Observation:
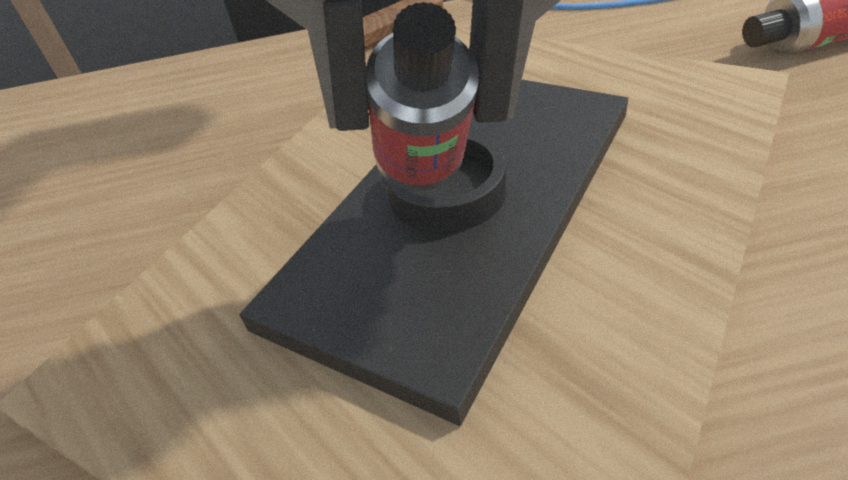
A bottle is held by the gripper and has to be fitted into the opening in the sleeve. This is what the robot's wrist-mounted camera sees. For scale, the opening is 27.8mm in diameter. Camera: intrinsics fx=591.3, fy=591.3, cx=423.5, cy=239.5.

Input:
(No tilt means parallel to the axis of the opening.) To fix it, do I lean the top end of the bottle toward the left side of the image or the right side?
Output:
Left side

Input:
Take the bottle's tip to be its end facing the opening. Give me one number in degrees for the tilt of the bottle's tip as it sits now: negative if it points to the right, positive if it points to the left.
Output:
+6°

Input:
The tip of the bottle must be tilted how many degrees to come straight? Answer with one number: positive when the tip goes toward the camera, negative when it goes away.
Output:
+27°

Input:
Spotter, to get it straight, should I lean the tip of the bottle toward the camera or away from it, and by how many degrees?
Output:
Toward the camera, 27°

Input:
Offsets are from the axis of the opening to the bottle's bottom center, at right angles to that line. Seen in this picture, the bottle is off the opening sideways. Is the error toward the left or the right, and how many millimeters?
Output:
Toward the left, 6.5 mm

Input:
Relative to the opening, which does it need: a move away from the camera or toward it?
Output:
away

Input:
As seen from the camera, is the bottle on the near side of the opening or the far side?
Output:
near

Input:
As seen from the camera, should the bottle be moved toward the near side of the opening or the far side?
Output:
far
